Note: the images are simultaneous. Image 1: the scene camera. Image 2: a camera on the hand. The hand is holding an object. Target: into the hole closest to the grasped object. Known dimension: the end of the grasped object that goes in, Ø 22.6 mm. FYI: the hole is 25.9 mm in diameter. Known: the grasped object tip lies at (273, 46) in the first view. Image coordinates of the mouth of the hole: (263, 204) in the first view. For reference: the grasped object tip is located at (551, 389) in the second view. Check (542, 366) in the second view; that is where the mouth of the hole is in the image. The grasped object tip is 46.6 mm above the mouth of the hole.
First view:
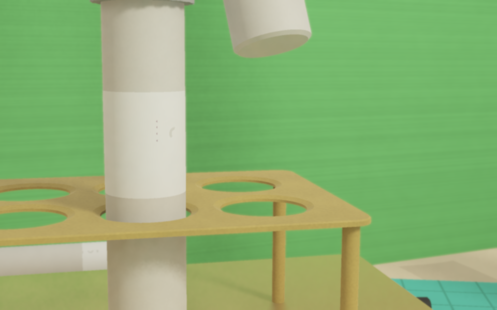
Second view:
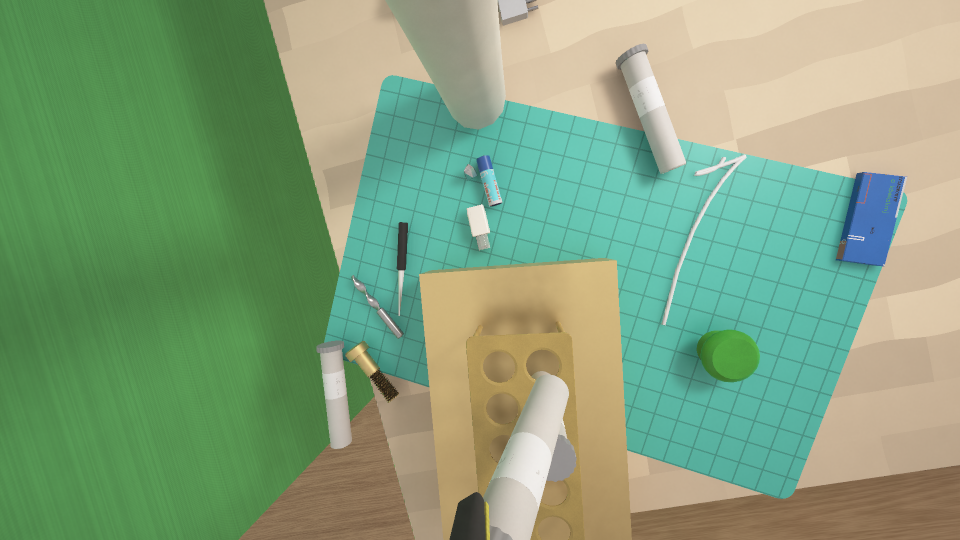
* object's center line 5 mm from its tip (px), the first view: (269, 29)
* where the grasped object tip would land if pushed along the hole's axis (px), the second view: (546, 364)
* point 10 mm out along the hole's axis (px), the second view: (543, 370)
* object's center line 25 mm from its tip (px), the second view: (543, 413)

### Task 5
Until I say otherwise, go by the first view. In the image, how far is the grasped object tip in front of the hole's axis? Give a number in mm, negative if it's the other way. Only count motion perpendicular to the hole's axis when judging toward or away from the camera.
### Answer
2.4

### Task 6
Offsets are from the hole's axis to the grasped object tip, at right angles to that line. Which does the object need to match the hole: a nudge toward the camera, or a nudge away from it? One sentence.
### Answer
It needs a nudge away from the camera.
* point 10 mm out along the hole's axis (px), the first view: (263, 171)
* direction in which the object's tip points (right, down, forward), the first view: [0.20, 0.97, -0.11]
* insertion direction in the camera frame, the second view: [0.12, -0.07, 0.99]
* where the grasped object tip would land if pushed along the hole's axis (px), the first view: (271, 206)

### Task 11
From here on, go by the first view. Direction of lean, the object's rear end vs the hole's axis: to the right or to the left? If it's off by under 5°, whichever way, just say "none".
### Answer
left

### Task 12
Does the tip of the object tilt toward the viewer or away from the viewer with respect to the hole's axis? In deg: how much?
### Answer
toward, 14°

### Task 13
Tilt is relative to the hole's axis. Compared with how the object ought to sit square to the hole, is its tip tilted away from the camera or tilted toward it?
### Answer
Toward it

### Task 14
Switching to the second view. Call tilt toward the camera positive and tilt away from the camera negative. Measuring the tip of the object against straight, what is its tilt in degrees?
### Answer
+7°

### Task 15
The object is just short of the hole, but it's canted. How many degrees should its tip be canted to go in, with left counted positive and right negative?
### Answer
+17°

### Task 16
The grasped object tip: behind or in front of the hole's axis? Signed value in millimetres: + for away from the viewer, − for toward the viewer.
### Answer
-1.3

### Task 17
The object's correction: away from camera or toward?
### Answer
Away from the camera.
